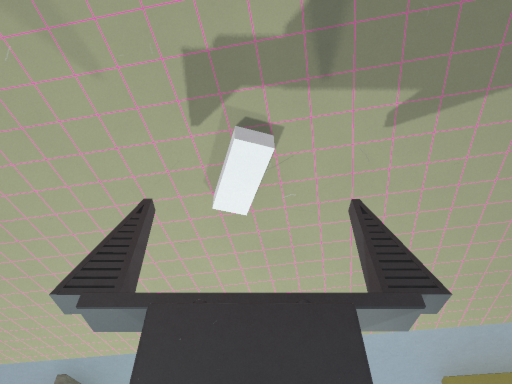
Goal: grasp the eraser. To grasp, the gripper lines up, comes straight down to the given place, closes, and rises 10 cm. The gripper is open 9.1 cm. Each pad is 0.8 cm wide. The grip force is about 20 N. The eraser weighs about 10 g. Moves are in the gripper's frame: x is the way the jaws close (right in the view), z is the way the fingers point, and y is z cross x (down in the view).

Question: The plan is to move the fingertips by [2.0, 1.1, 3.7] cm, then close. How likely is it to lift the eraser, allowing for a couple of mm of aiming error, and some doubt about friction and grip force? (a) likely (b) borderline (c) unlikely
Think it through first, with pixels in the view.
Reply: Open fingertips: [207, 170] and [368, 170]
Their height above the table: 0.4 cm
Way in: clear.
The fingers overlap it by 0.8 cm from their tips.
Width at the pads: 2.0 cm
Once gripped, the pads press on it head-on.
Weight: about 10 g
Center of mass: [241, 174], 0.1 cm horizontally from the middle of where it's gripped
The pads can hold that.
Answer: a
